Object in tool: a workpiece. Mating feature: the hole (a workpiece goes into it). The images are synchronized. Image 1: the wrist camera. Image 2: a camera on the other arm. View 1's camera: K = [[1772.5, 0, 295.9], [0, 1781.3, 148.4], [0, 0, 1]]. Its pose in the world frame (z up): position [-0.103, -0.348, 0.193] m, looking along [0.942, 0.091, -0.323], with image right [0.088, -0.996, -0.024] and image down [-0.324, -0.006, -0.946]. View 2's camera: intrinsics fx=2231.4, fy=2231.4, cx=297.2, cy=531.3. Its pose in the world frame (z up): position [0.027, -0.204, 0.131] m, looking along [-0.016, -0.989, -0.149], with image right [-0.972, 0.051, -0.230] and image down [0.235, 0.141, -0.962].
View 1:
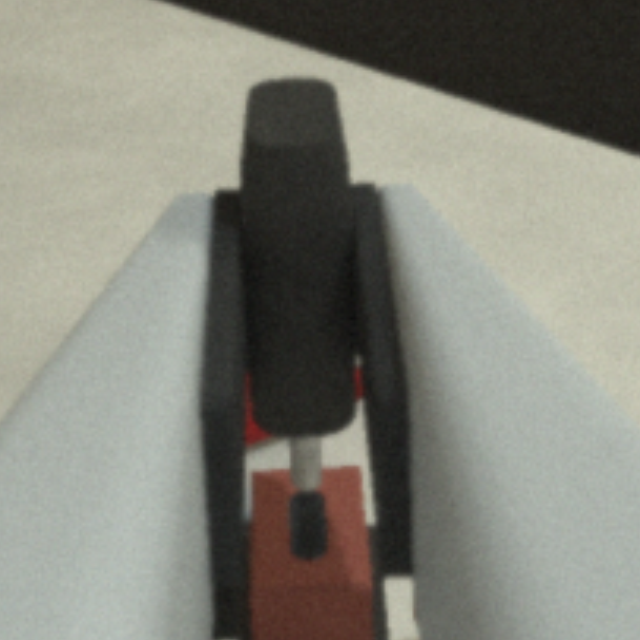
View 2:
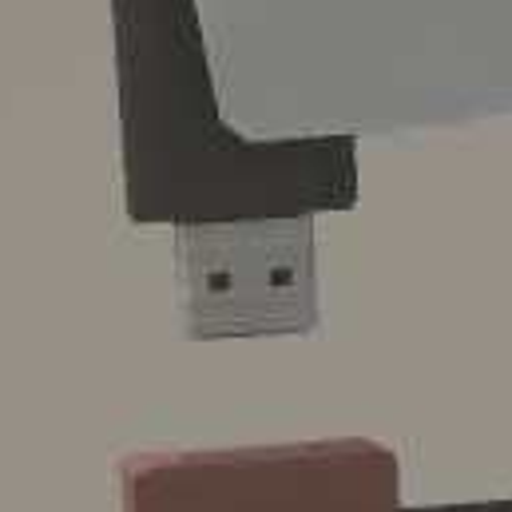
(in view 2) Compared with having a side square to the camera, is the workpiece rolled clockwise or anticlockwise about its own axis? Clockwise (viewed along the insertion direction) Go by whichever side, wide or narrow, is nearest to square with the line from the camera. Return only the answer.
Anticlockwise
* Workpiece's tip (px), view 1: x=305, y=459
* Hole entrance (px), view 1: x=308, y=524
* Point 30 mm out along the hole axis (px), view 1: x=294, y=212
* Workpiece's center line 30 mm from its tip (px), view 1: x=293, y=131
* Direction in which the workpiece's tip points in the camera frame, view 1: [0.03, 0.88, 0.48]
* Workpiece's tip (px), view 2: x=251, y=335
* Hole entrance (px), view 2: x=254, y=452
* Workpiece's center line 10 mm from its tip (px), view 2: x=239, y=165
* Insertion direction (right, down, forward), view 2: [0.06, 0.99, 0.14]
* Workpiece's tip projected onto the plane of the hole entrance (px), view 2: x=258, y=452
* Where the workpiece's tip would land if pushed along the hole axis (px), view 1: x=308, y=526
